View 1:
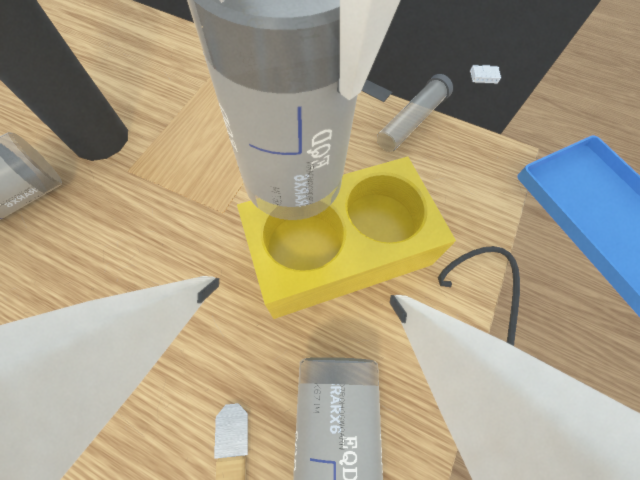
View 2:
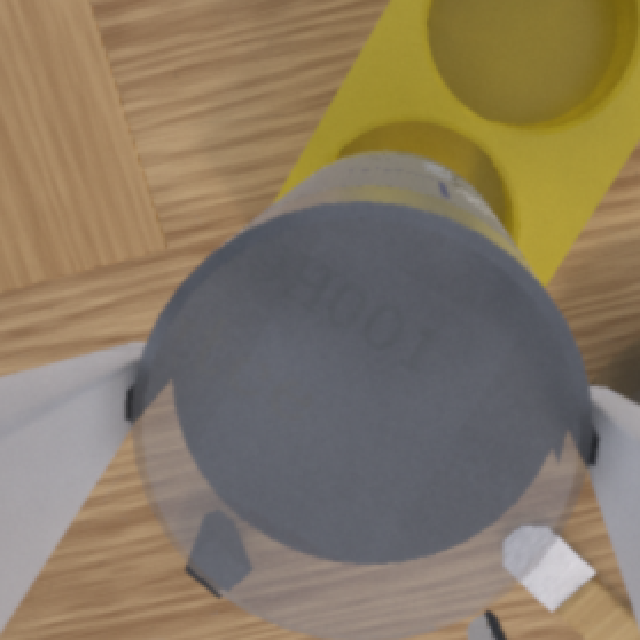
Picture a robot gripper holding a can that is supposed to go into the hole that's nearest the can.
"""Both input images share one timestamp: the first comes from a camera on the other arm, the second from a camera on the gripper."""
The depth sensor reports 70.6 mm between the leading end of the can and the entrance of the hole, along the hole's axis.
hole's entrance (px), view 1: [303, 231]
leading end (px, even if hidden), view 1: [293, 178]
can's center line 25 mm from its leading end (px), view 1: [291, 152]
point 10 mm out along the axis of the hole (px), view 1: [303, 225]
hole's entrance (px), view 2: [411, 224]
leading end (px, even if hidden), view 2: [385, 269]
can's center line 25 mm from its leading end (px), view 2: [382, 290]
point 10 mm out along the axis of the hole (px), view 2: [410, 228]
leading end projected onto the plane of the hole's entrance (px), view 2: [396, 227]
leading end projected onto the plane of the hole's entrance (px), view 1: [298, 228]
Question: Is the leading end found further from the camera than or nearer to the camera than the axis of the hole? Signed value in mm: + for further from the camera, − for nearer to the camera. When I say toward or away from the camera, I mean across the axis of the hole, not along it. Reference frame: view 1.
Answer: 2.9
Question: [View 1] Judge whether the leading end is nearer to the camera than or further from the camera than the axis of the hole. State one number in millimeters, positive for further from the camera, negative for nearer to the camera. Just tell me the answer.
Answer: 2.9
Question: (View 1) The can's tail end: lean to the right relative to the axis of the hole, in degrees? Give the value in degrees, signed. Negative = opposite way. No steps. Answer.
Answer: 1
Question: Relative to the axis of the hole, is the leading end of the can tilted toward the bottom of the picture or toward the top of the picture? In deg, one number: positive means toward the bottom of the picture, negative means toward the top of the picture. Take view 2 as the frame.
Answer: 1
